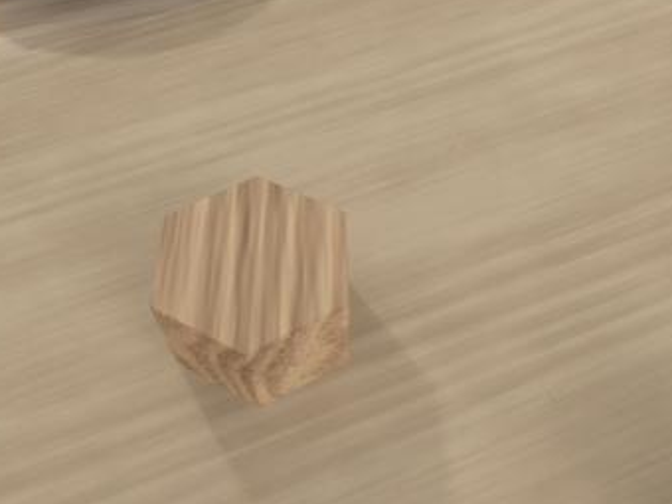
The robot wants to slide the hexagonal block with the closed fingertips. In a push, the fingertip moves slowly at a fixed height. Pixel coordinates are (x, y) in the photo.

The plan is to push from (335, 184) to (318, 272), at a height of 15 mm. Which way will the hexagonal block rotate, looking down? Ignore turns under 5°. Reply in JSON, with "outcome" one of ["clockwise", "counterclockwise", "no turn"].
{"outcome": "clockwise"}

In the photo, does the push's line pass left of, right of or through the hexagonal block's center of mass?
Right of it

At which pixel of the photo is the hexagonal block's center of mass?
(258, 291)

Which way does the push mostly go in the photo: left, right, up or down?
down
